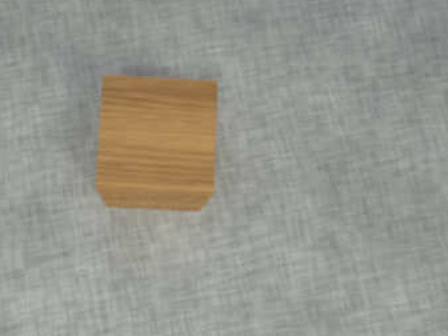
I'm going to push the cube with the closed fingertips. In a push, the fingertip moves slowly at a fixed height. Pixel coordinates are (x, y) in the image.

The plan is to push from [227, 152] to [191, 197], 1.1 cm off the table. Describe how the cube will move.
It slides, and turns clockwise by about 15° (seen from above).
